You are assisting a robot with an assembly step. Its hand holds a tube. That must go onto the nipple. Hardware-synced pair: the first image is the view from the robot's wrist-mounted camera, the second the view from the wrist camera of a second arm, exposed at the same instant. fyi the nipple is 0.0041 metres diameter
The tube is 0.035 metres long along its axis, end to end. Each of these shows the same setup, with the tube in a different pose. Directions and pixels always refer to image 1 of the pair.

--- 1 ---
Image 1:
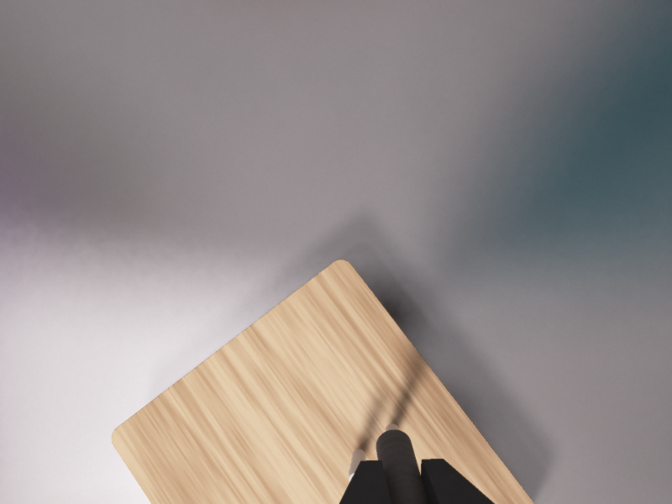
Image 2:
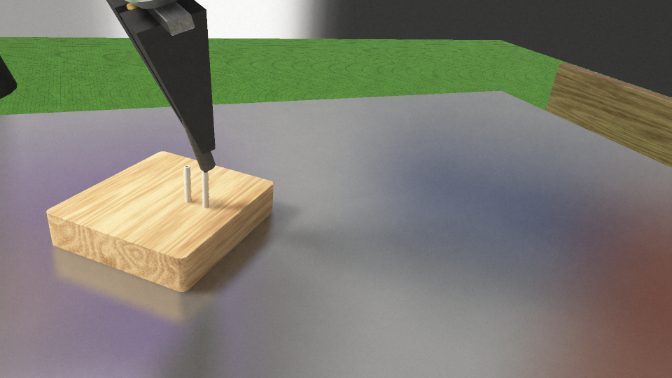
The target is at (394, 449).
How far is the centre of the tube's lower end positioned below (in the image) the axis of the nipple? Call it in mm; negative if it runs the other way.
-1.8
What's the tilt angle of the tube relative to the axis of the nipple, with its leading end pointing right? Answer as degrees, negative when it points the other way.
-5
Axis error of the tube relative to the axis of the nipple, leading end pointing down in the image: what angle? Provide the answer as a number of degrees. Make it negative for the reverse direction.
-18
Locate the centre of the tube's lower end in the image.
(393, 445)

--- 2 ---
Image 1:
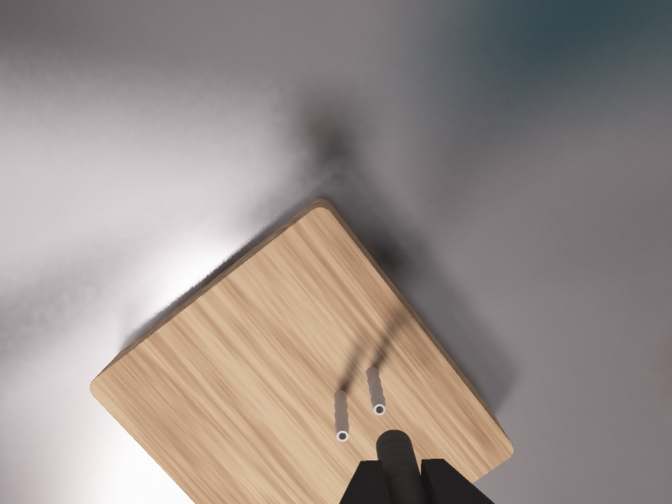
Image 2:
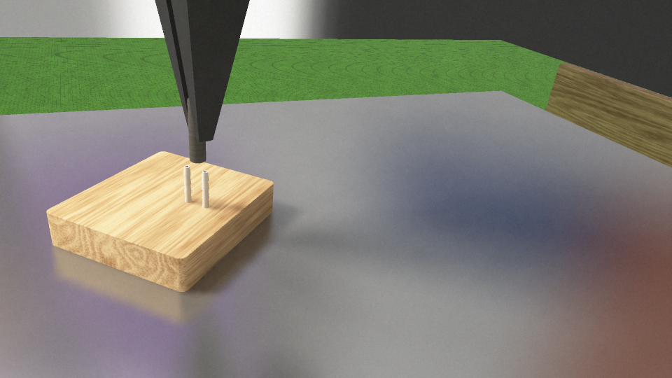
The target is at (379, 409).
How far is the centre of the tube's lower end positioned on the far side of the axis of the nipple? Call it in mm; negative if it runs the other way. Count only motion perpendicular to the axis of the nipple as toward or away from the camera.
5.1
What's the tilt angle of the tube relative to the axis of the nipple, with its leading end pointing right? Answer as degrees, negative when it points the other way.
0
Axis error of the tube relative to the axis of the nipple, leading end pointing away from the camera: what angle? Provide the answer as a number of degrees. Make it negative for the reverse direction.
0
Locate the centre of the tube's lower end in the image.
(393, 445)

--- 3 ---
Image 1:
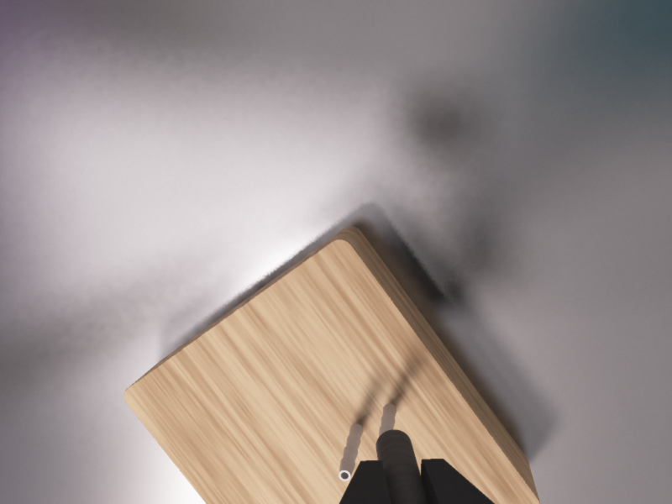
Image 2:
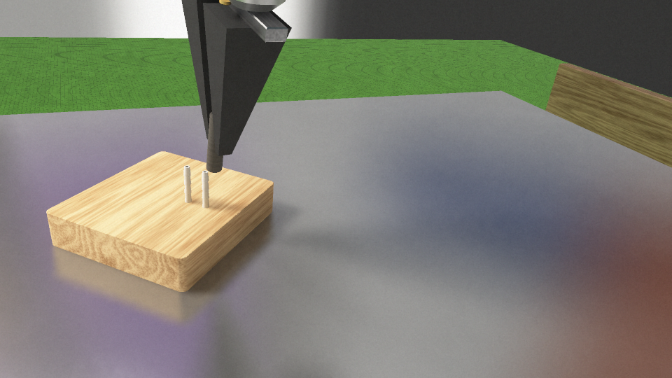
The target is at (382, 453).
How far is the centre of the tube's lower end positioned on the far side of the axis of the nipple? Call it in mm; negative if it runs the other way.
-4.6
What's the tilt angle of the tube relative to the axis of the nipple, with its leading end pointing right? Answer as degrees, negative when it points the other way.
-11
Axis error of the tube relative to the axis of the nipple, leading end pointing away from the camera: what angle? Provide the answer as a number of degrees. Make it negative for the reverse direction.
2
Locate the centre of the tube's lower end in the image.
(393, 445)

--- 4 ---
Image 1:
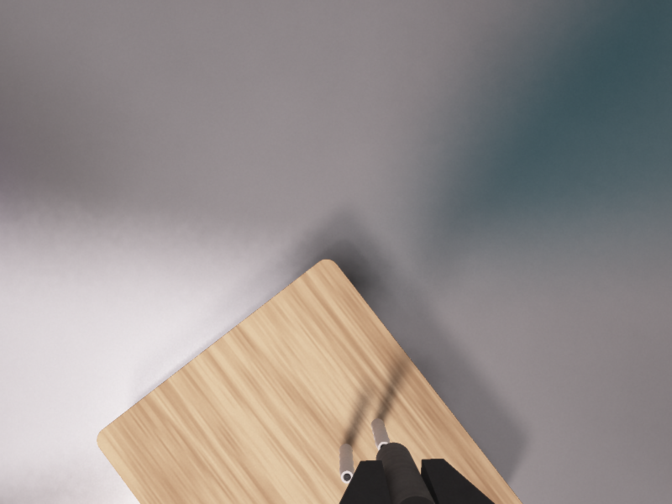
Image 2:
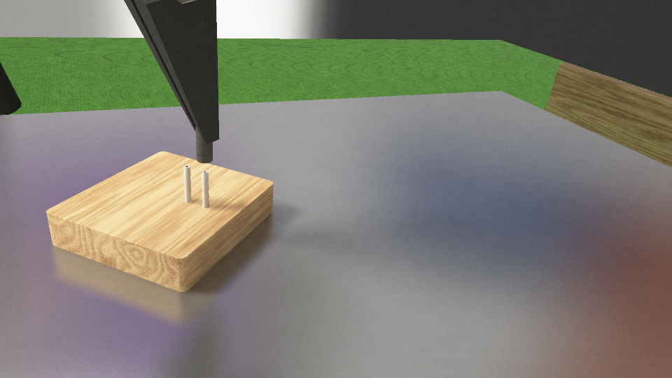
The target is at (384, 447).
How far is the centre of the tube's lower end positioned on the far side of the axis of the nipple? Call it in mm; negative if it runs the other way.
1.1
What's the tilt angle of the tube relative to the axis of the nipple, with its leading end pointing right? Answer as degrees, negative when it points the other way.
-1
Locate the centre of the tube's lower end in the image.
(393, 460)

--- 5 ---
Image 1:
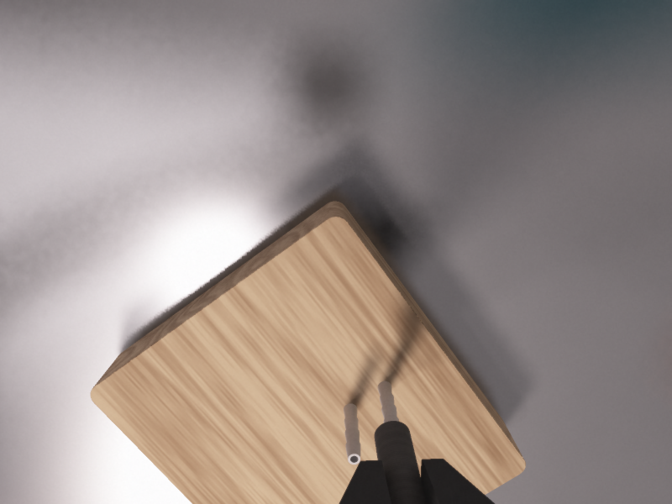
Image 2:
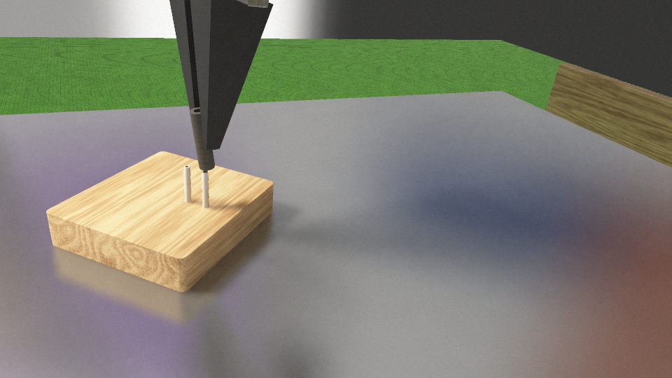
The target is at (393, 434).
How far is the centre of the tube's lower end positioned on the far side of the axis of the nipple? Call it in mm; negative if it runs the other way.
-1.7
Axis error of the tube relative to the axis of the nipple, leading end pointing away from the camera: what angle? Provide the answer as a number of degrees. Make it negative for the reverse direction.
-8
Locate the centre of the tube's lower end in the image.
(392, 434)

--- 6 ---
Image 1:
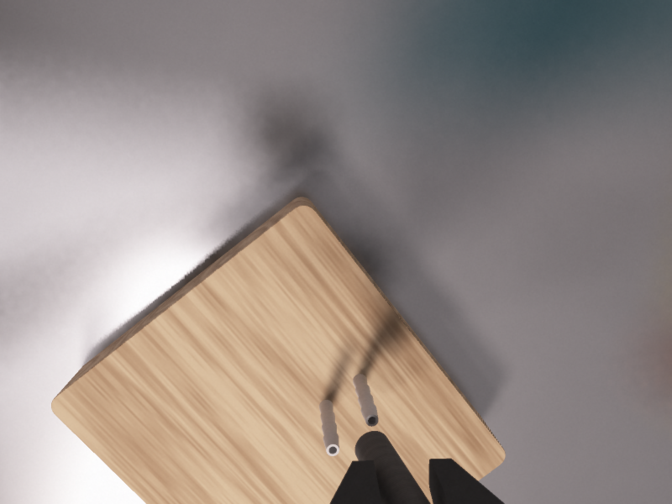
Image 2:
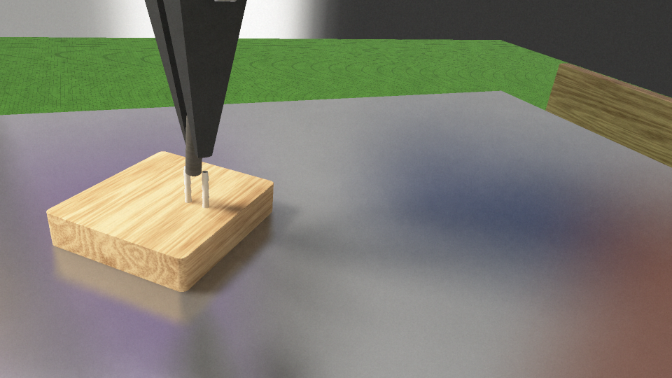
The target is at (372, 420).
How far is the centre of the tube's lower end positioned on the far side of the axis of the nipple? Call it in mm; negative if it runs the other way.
6.3
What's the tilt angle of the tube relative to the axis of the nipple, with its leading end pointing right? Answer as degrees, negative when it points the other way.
-9
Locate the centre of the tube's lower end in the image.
(371, 446)
